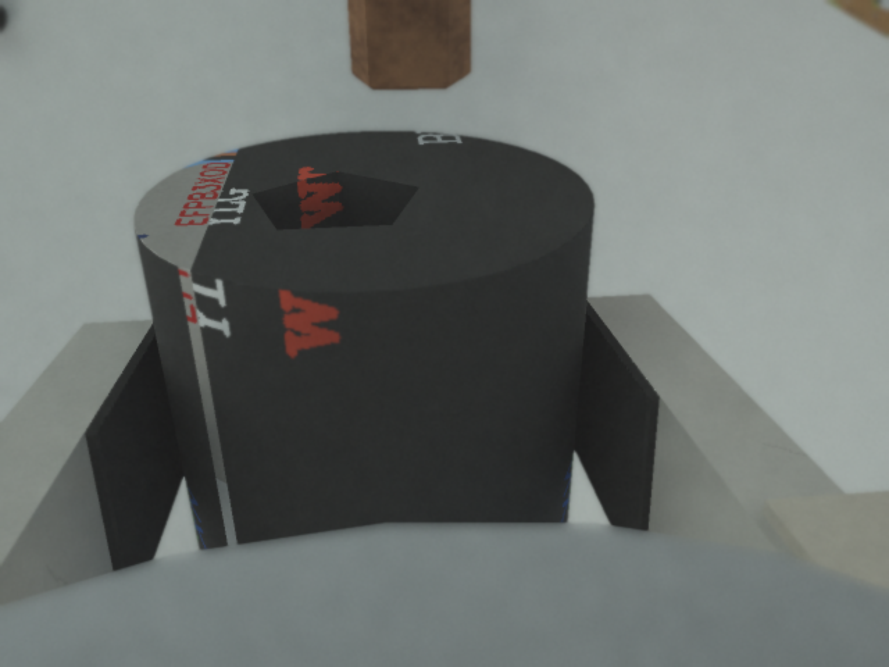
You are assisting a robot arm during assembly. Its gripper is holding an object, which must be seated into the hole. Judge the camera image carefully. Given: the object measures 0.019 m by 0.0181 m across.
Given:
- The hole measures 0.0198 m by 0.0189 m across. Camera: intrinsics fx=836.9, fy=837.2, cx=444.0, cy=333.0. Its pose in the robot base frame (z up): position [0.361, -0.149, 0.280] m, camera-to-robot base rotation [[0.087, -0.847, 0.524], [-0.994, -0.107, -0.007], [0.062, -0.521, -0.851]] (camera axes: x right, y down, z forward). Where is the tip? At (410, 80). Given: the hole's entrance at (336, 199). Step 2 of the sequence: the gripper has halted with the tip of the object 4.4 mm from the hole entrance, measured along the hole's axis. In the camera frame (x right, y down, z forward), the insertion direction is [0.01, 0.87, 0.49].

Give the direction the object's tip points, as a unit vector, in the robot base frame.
[-0.51, -0.11, -0.85]
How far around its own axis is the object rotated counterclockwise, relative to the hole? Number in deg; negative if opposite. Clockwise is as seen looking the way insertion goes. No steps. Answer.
-5
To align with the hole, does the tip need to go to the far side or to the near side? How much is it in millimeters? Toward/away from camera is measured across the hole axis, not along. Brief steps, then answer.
Tip at (410, 80), hole at (336, 199)
Gap along the axis ≈ 4.4 mm
Pushed straight in, it lands at (411, 108)
Its miss has a component of 86.4 px to the far side
Scale that way ≈ 2.15 px/mm
Offset = 86.4 / 2.15 = 40.2 mm
Answer: 40.2 mm to the near side
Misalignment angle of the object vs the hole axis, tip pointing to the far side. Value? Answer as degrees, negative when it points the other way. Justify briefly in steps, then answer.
Tip at (410, 80)
10 mm back along its center line: (408, 12)
If it were straight, that would be at (409, 12)
The difference has a component of 0.4 px to the far side
At about 1.06 px/mm, that's 0.4 / 1.06 = 0.4 mm
Its back end leans asin(0.4 / 10) = 2° that way, so its tip points to the near side
Answer: -2
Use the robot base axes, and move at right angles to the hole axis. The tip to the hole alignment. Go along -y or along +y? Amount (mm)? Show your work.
Move right ≈ -10.6 mm, along [0.16, -0.99, 0.03]
Move to the far side ≈ -40.3 mm, along [0.86, 0.13, -0.49]
y: -10.6 × -0.99 + -40.3 × 0.13 = 5.3 mm
Answer: 5.3 mm +y
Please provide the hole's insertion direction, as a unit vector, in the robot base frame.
[-0.48, -0.10, -0.87]
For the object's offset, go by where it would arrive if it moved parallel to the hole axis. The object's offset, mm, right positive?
10.6 mm
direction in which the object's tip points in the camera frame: [0.01, 0.89, 0.46]
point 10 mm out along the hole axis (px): (329, 113)
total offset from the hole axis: 41.6 mm
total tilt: 2 degrees
